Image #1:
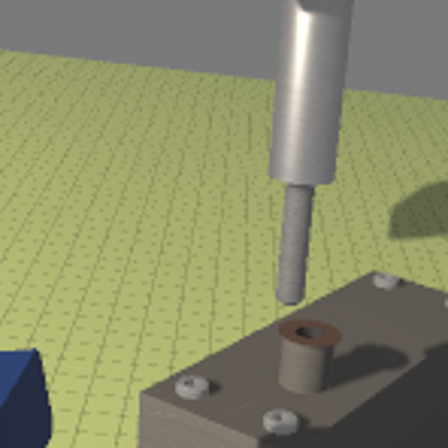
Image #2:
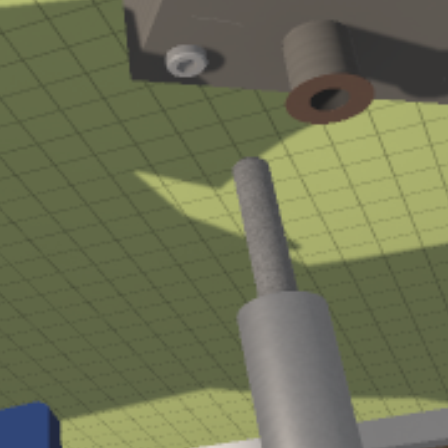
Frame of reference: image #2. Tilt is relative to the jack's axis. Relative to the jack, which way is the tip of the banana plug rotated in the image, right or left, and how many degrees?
Left, 2 degrees
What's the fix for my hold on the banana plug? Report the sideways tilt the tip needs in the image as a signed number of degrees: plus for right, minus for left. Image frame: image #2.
2°
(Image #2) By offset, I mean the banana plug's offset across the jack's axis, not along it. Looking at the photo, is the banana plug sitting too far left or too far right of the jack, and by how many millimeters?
Too far left, 9.9 mm
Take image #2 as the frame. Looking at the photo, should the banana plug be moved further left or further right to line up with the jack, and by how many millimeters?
Further right, 9.9 mm
